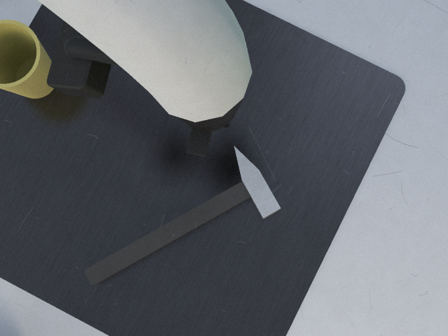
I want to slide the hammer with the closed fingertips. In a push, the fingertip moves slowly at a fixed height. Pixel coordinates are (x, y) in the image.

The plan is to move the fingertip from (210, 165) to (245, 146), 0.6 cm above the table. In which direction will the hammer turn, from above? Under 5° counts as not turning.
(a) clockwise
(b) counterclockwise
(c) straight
a
